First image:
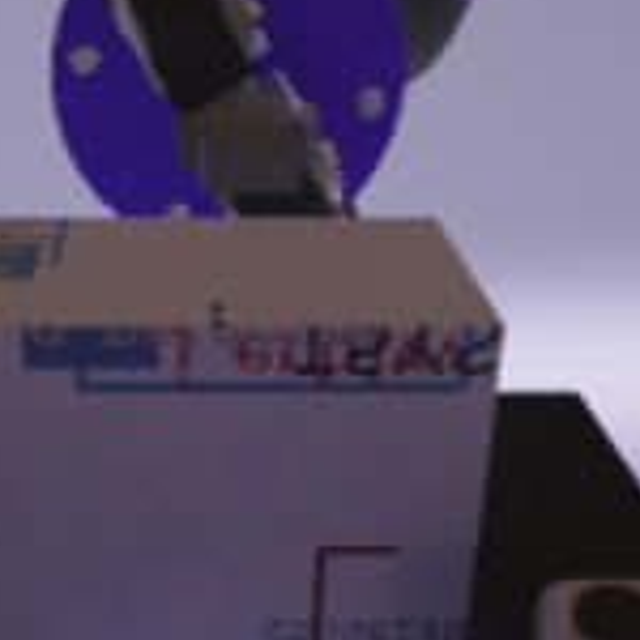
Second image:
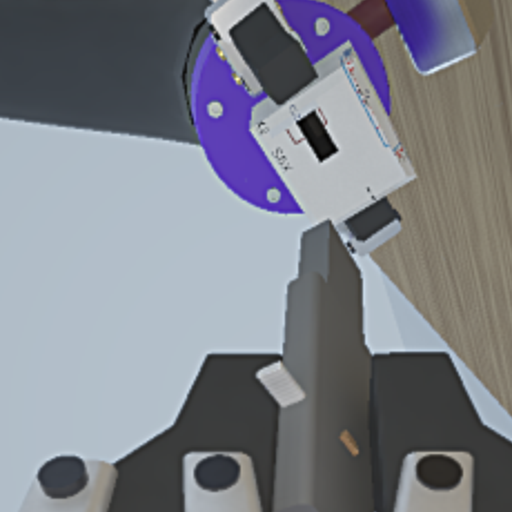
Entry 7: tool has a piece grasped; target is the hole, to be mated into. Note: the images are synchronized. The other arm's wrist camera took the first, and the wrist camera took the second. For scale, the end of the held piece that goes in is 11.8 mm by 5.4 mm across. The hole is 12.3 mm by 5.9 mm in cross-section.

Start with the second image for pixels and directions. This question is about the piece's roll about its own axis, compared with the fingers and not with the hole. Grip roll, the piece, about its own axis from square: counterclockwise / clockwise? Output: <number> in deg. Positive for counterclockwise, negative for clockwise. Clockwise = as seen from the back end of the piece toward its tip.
29
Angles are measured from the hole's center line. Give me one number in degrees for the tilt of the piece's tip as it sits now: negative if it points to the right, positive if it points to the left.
-4°
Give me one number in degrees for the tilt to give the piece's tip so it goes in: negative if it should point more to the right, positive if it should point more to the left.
+4°
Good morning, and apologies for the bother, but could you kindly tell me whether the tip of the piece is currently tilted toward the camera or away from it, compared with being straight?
Toward
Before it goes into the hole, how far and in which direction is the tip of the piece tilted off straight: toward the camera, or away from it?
3° toward the camera
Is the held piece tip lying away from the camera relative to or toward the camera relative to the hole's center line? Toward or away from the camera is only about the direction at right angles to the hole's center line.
Toward
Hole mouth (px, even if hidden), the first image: [265, 441]
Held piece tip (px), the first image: [253, 171]
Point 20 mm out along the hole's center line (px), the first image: [250, 341]
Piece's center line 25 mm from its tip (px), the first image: [240, 142]
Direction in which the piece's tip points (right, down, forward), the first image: [0.01, 0.41, -0.91]
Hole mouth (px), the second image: [317, 136]
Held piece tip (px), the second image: [332, 251]
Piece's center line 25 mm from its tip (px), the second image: [330, 338]
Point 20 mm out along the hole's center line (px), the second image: [320, 164]
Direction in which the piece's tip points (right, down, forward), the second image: [0.03, -0.69, 0.72]
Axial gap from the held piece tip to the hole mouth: 72.6 mm
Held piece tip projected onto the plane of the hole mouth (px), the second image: [316, 122]
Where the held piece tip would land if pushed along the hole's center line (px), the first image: [309, 420]
